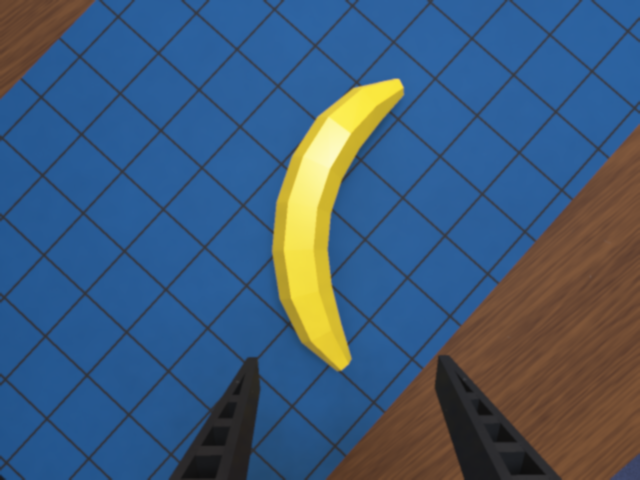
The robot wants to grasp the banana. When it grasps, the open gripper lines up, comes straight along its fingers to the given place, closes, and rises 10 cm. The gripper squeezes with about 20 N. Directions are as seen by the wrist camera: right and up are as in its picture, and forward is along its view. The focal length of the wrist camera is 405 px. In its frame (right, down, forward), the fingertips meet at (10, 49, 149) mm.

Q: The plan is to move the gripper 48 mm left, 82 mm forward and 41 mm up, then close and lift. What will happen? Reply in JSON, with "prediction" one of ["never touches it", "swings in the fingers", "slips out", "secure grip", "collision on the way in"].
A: {"prediction": "collision on the way in"}

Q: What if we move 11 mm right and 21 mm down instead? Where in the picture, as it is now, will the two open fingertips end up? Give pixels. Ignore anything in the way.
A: (289, 430) and (466, 428)

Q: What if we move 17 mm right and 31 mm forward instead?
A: (308, 350) and (454, 348)

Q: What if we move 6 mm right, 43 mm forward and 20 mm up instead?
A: (285, 301) and (422, 300)

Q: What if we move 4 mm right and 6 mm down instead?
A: (271, 390) and (448, 388)

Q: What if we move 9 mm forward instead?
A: (262, 365) and (429, 363)

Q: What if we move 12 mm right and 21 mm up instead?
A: (291, 317) and (468, 315)

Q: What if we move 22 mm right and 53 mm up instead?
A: (318, 228) and (495, 226)

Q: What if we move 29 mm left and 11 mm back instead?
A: (168, 383) and (359, 381)
